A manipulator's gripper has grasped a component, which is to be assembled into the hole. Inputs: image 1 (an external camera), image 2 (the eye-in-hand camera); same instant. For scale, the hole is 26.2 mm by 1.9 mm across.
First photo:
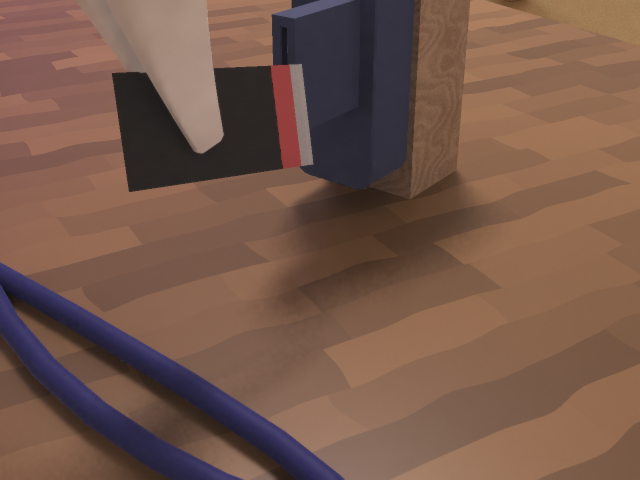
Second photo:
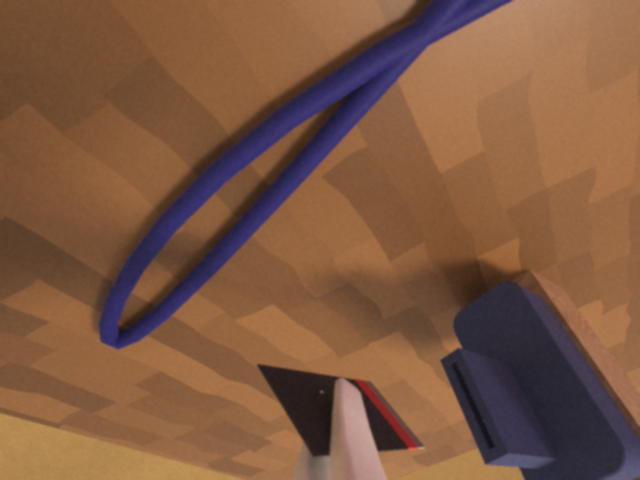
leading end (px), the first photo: (306, 114)
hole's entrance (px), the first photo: (284, 76)
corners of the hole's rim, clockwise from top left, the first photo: (280, 27), (286, 28), (287, 122), (282, 121)
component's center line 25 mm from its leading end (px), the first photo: (226, 122)
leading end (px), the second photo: (395, 413)
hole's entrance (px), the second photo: (470, 402)
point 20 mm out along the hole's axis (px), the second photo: (429, 393)
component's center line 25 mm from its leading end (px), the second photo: (351, 410)
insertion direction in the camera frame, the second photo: [0.76, 0.33, 0.56]
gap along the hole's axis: 12.9 mm
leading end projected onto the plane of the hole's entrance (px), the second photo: (422, 417)
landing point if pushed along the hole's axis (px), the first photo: (337, 101)
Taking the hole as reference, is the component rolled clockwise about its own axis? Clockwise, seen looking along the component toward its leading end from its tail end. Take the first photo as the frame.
no
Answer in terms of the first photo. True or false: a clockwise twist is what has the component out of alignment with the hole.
False
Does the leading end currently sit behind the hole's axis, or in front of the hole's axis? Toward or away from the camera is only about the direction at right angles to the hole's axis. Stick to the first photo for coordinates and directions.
in front
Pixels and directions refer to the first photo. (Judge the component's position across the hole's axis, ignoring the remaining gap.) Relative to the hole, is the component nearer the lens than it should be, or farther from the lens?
Nearer
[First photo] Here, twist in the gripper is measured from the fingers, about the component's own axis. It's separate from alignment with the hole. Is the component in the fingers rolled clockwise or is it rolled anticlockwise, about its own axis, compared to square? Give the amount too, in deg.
19° anticlockwise
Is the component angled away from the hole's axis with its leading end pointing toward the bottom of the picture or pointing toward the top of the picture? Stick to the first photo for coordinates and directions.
down
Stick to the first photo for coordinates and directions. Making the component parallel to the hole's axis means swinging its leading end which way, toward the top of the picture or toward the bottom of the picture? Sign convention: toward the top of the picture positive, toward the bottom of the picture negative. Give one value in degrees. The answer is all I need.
+13
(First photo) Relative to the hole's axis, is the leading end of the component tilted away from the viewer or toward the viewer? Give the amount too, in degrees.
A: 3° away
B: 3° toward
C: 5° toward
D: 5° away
C
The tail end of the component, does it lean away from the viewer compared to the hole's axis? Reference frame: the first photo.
yes
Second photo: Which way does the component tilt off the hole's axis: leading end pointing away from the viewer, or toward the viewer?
away
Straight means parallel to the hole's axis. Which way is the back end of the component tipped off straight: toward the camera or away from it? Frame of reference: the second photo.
The back end is tipped toward the camera.
